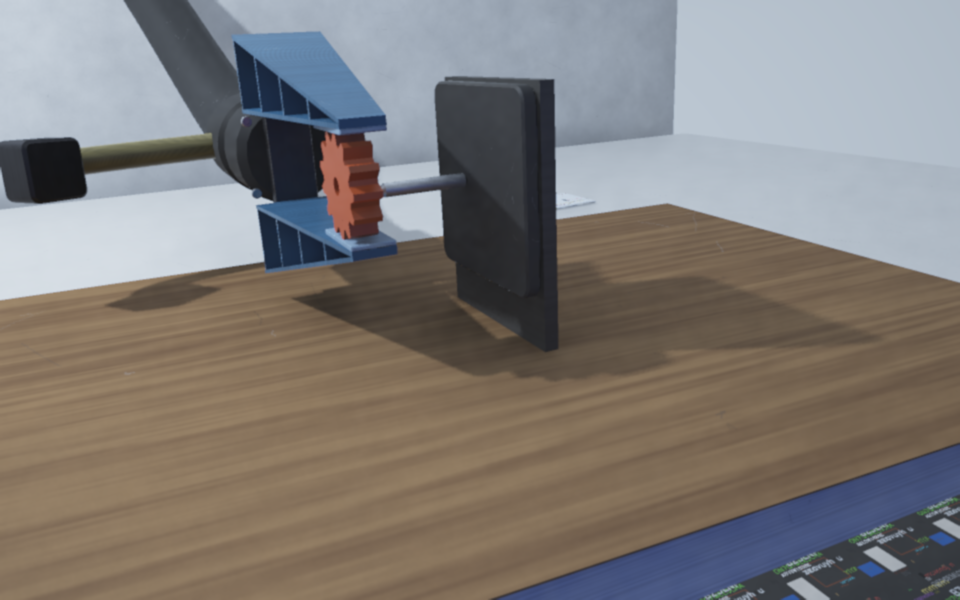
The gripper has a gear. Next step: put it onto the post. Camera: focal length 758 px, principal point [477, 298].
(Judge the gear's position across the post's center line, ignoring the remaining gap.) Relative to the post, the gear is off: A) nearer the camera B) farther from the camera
A

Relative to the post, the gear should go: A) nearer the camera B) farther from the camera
B

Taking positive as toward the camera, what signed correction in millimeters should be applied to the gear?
-22 mm

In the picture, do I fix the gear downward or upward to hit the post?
Fix it downward in the picture.
